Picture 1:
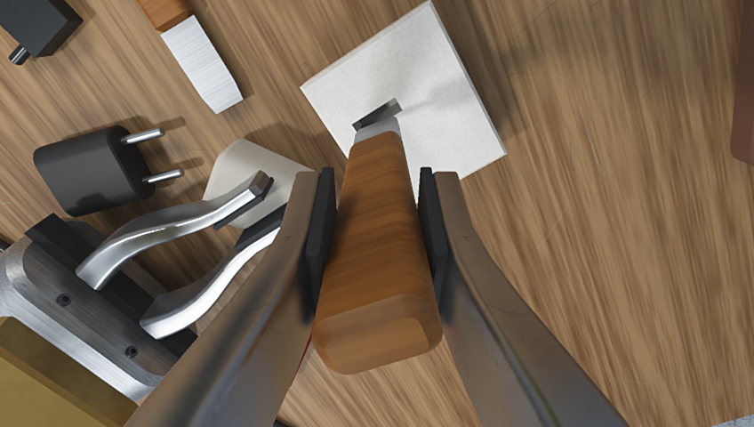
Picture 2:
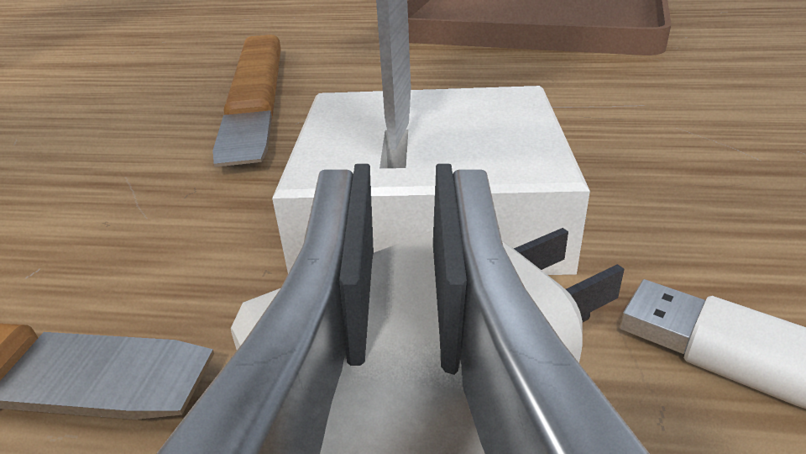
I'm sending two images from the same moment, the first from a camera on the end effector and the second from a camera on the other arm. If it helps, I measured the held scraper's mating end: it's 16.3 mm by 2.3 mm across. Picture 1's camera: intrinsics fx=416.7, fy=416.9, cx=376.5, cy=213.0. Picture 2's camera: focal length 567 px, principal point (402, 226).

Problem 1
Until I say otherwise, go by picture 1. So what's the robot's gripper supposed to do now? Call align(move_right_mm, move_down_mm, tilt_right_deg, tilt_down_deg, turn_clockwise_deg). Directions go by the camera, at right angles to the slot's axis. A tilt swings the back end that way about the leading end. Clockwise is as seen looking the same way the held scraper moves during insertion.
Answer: align(0.0, -1.7, 0, 0, -10)

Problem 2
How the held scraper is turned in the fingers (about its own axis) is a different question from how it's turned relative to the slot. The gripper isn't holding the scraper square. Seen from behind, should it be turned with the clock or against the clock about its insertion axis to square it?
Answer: It should be turned with the clock.
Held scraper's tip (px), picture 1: (377, 123)
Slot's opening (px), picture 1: (376, 117)
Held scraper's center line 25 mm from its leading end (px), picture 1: (377, 141)
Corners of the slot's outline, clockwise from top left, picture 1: (351, 124), (395, 97), (402, 110), (359, 136)
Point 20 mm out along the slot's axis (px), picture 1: (376, 129)
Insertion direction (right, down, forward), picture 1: [0.00, -0.42, 0.91]
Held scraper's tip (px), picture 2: (400, 135)
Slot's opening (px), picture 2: (394, 147)
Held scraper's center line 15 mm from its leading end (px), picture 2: (396, 71)
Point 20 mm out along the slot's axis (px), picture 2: (389, 63)
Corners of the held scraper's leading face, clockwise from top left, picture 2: (404, 123), (408, 123), (395, 149), (390, 149)
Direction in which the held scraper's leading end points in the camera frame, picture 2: [0.05, 0.82, 0.57]
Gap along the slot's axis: 0.3 cm
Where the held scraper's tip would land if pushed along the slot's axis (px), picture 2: (401, 149)
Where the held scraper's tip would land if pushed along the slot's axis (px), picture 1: (377, 121)
